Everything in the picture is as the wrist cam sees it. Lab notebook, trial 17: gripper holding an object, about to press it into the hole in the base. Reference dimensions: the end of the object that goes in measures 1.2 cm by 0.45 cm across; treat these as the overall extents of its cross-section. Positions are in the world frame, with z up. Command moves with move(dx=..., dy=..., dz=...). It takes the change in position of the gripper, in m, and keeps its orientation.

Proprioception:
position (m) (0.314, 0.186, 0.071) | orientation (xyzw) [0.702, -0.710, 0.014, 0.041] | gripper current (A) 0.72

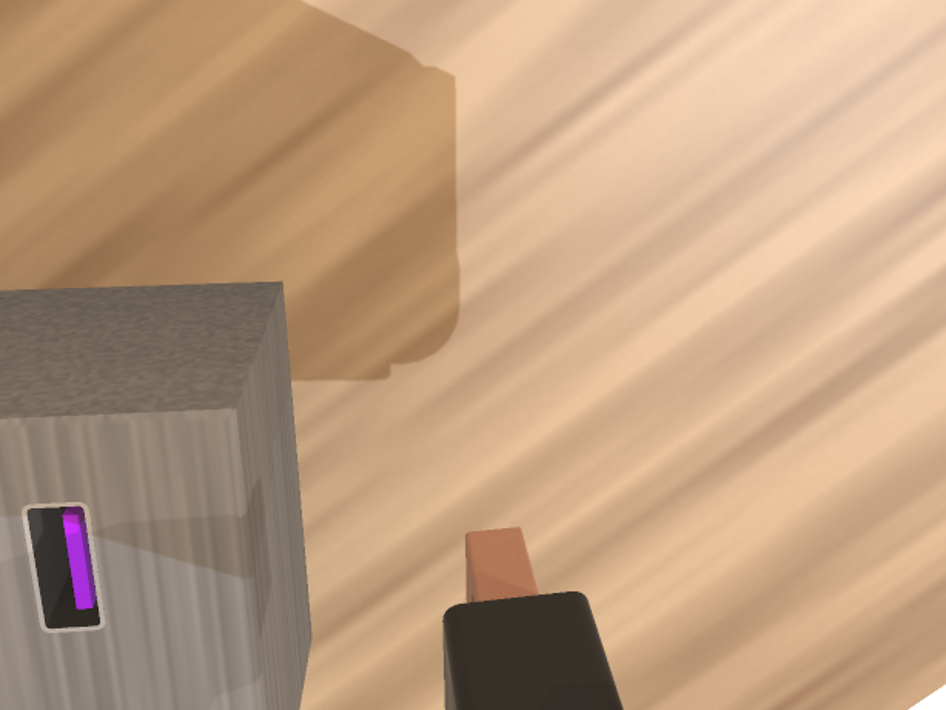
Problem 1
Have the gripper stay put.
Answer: move(dx=0.000, dy=0.000, dz=0.000)

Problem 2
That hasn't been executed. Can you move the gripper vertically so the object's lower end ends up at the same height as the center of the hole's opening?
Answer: move(dx=0.000, dy=0.000, dz=-0.012)
